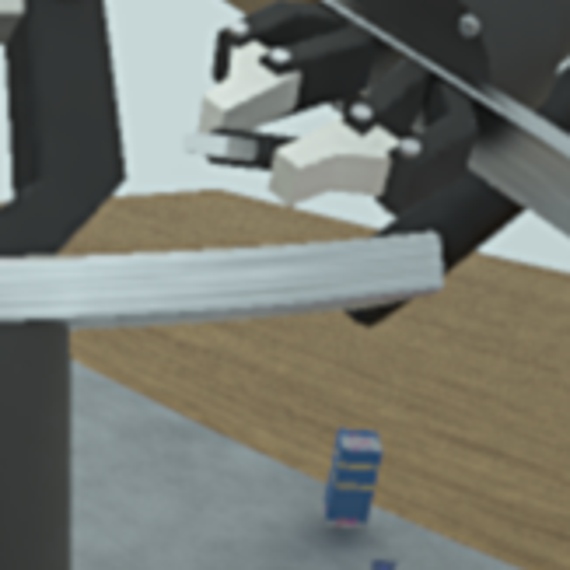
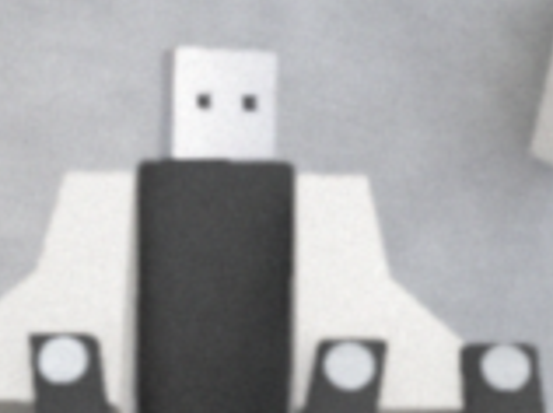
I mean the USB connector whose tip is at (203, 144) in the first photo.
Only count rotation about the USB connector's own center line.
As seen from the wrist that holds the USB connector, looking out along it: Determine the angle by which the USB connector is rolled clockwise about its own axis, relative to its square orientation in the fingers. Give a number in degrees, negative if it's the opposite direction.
+26

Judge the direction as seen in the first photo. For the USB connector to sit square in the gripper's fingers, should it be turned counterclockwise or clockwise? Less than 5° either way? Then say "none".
Clockwise

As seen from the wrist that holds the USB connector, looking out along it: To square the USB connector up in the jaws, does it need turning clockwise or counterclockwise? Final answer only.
Counterclockwise

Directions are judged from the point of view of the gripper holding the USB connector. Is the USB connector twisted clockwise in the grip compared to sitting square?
Yes
